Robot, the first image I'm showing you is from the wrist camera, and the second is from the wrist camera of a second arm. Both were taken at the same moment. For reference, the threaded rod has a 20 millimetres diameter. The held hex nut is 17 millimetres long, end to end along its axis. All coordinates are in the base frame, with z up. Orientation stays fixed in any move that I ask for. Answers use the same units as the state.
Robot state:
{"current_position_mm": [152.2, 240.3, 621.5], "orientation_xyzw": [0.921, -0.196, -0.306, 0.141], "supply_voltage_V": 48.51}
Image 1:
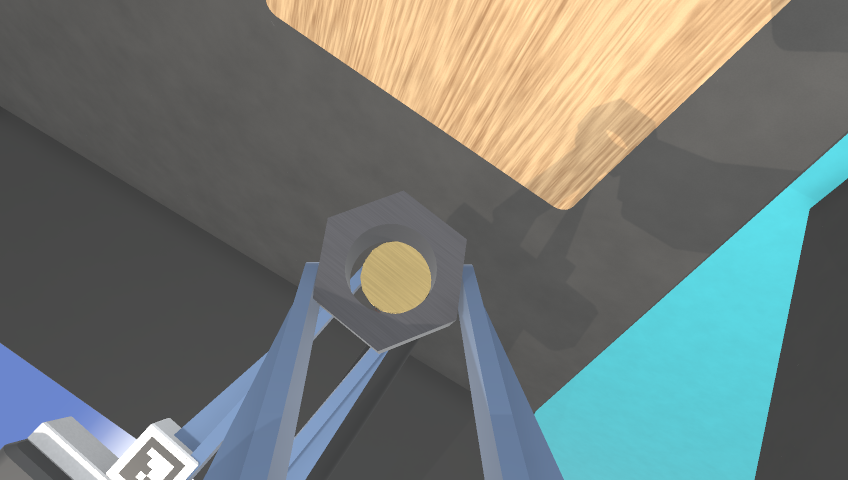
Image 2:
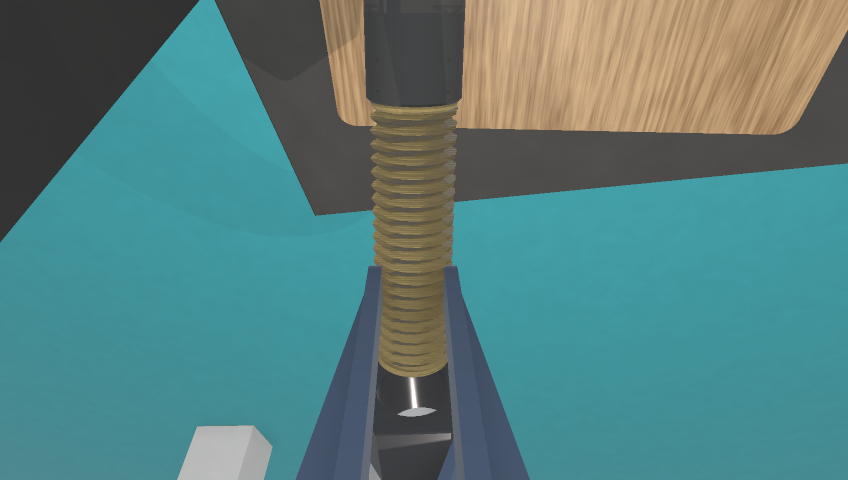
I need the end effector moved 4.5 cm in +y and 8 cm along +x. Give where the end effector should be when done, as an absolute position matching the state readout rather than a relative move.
[232.2, 285.3, 621.5]
